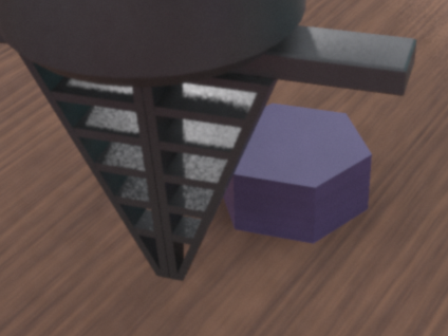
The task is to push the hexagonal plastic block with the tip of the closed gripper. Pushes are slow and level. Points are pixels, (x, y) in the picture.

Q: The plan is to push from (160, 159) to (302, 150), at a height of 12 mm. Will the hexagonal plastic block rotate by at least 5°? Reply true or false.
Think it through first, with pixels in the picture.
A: In the picture, it goes mostly right.
The center of mass is at (291, 169). Projected to the push's height, it's at (292, 161).
The push's line passes above the center of mass.
Pushing right, above the center of mass, turns it clockwise.
Answer: true
